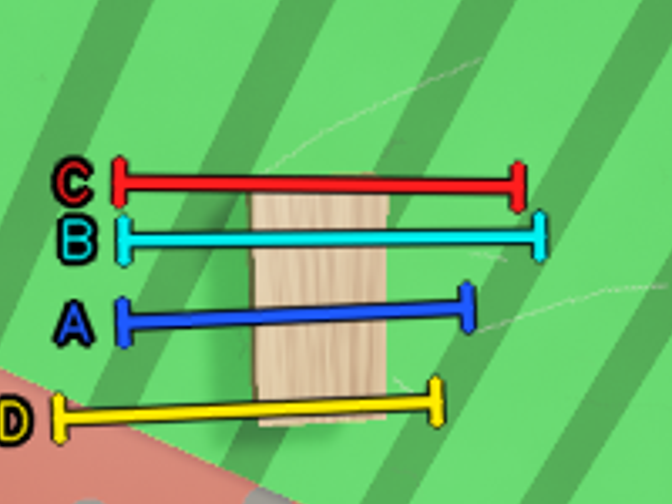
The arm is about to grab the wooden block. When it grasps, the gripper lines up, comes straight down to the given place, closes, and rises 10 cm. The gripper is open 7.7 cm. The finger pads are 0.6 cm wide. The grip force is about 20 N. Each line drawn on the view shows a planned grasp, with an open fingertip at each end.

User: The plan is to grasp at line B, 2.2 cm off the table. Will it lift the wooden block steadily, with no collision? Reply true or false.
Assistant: false
